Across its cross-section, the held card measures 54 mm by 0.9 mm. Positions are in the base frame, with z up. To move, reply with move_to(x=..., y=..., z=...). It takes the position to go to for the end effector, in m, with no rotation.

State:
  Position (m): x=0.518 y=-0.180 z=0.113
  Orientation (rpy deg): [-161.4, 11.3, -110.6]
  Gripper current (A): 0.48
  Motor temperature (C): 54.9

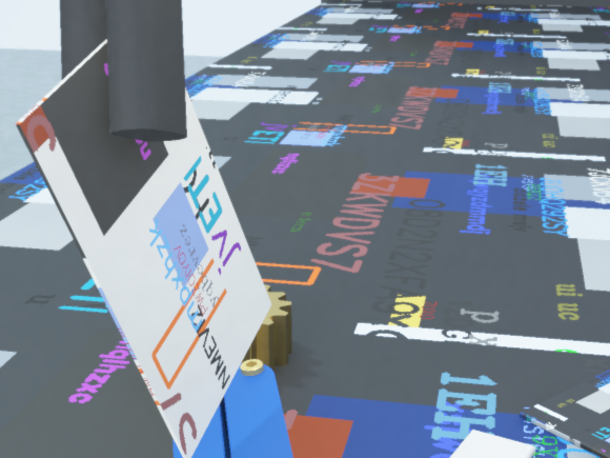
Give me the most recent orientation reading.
[-161.4, 11.3, -110.6]
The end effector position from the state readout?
x=0.518 y=-0.180 z=0.113
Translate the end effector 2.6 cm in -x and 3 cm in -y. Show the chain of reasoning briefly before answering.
Now at x=0.518 y=-0.180 z=0.113
Move by x=-0.026 y=-0.030 z=0.000
x: 0.518 - 0.026 = 0.492
y: -0.180 - 0.030 = -0.210
z: 0.113 + 0.000 = 0.113
=> move_to(x=0.492, y=-0.210, z=0.113)
